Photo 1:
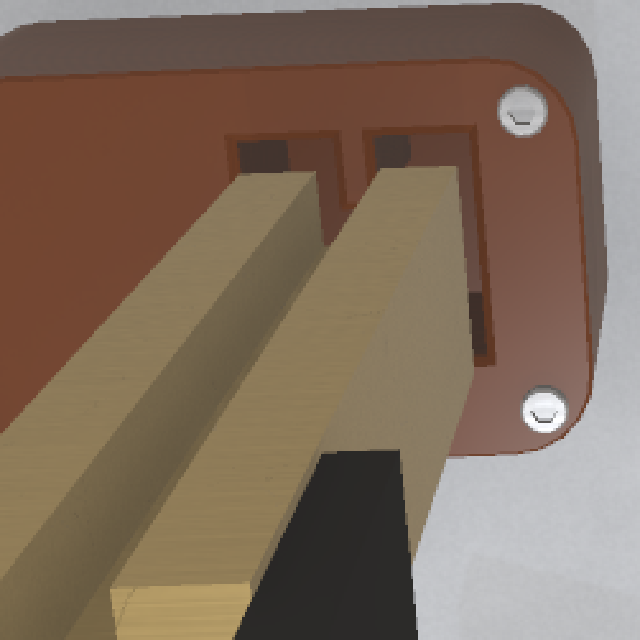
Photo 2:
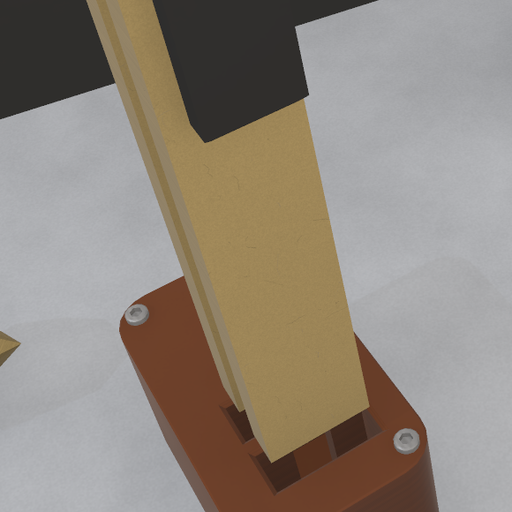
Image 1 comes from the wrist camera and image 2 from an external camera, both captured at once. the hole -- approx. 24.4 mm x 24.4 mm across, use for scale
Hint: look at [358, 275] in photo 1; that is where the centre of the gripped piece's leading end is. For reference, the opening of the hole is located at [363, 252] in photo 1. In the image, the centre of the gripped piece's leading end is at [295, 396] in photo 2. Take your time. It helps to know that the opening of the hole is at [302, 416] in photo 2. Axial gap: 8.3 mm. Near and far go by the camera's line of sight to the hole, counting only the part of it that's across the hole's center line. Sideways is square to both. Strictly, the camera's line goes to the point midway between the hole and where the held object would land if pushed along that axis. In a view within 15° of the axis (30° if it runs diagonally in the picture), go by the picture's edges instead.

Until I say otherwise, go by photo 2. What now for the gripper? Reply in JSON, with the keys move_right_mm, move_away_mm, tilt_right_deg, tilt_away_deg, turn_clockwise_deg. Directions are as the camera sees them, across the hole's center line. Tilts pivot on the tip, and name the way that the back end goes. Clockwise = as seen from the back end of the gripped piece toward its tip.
{"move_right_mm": 0.2, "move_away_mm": 0.8, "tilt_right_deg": 0, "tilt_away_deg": 0, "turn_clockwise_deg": 0}
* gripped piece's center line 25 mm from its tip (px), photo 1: [319, 345]
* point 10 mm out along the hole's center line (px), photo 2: [294, 388]
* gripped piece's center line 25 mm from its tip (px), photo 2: [273, 318]
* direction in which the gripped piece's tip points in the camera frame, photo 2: [0.09, 0.72, 0.69]
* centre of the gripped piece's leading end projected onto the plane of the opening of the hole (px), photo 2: [302, 420]
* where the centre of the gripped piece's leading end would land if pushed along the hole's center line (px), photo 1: [370, 255]
